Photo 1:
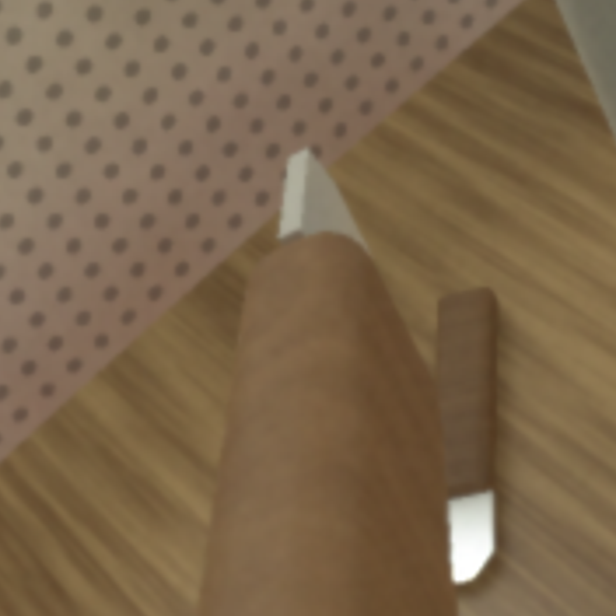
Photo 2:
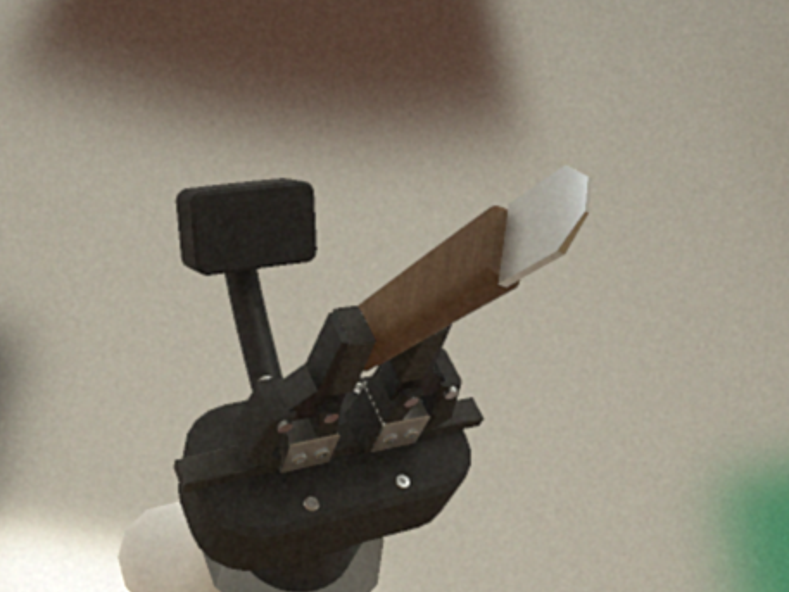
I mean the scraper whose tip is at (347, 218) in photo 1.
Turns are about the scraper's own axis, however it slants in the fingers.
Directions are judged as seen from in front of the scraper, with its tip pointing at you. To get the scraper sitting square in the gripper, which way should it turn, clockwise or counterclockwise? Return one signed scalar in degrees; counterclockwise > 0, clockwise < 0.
26.4
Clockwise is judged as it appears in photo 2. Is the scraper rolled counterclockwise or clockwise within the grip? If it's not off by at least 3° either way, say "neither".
clockwise
